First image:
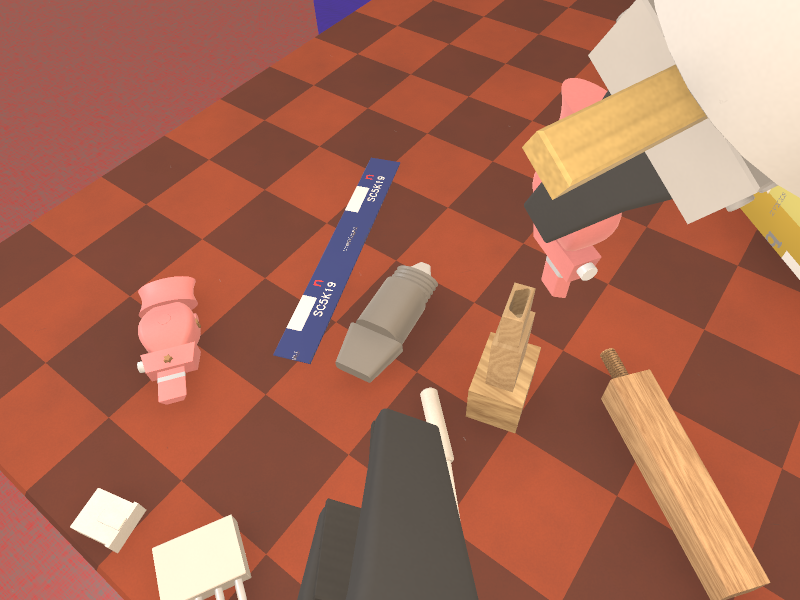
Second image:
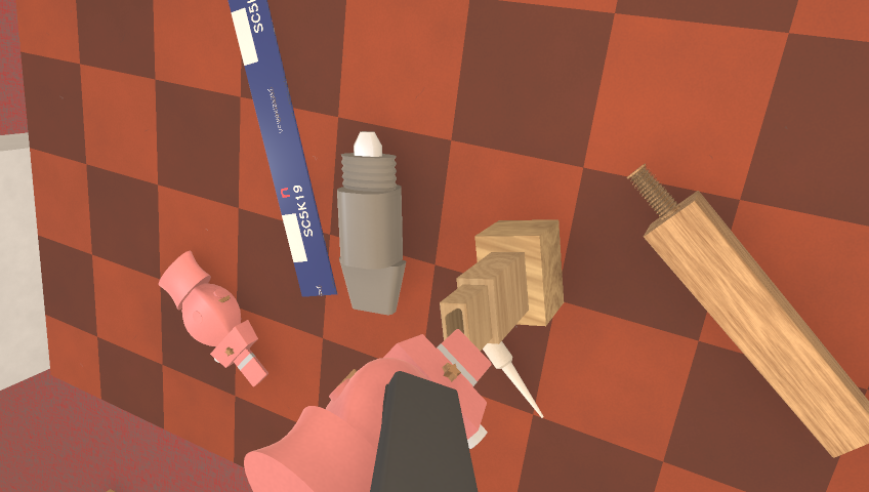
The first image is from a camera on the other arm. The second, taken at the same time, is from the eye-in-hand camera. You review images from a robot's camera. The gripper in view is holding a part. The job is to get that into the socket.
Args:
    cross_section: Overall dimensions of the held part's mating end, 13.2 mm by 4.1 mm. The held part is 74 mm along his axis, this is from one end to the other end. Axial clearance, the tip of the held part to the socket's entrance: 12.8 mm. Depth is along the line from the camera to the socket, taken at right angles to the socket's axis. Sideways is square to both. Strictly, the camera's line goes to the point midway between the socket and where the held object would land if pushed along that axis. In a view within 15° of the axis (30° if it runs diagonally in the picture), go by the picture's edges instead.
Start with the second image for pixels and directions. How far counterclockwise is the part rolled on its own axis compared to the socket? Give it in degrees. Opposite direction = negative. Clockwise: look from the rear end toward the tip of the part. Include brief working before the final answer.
Across its tip, its midline runs from (454, 333) to (486, 366)
Matched to the socket, that would run from (468, 328) to (472, 370)
So it's rolled about 43° counterclockwise
Answer: +43
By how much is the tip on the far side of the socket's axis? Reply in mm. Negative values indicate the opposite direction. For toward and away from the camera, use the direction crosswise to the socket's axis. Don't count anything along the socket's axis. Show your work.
The second image: tip at (470, 349), socket at (455, 332)
The first image: tip at (551, 286), socket at (519, 301)
Let g be the gap along the axis, d the offset away from the second image's camera, and s the offset downward in the second image
s ≈ 6.6 mm
In the second image it looks 0.2 mm out along the axis: 0.54 g + 0.84 d - 0.03 s = 0.2
In the first image it looks 7.5 mm out along the axis: 0.62 g - 0.47 d - 0.63 s = 7.5
Solving: g = 12.9 mm, d = -7.8 mm
Answer: -7.8
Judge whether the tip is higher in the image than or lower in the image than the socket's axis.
Lower
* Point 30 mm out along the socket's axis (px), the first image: (530, 248)
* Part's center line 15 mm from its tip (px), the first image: (559, 259)
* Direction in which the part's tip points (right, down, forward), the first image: [0.03, 0.60, 0.80]
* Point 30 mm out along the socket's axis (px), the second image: (407, 376)
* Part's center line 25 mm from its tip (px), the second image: (430, 392)
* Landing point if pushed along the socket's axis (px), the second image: (487, 332)
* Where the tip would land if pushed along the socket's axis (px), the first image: (545, 307)
